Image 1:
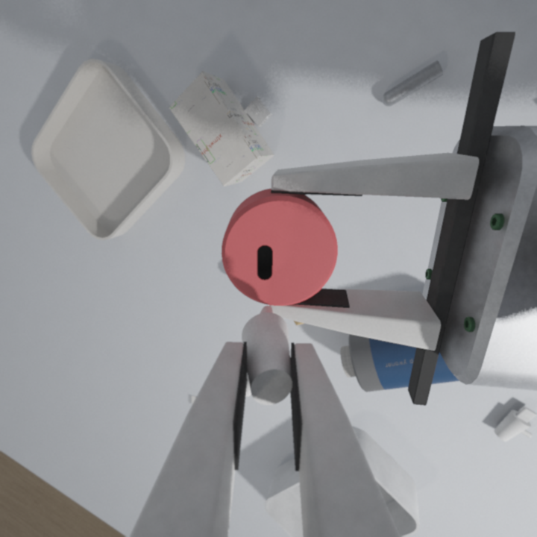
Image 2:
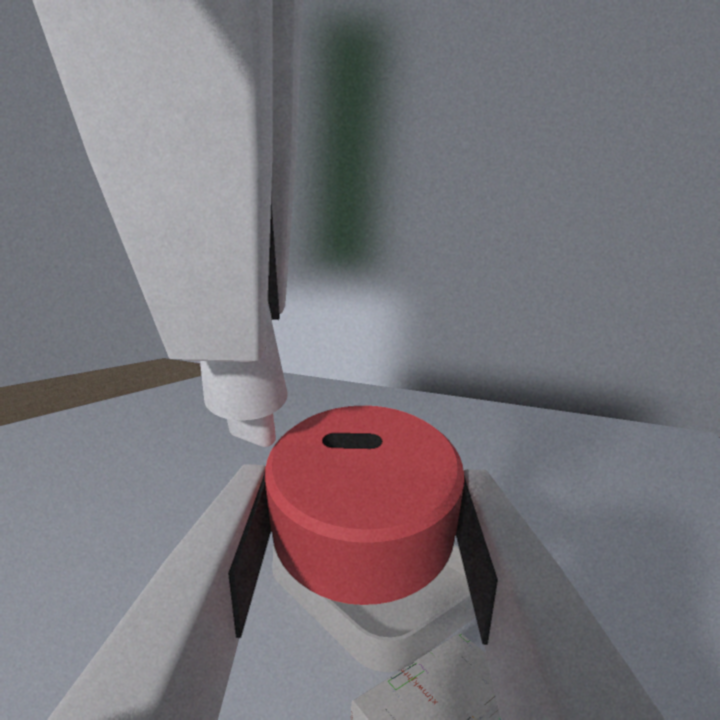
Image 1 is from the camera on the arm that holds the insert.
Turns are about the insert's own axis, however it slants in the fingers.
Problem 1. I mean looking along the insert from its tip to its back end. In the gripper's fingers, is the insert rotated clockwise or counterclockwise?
counterclockwise
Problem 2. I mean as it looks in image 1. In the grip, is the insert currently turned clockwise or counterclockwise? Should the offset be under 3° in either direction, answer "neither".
clockwise
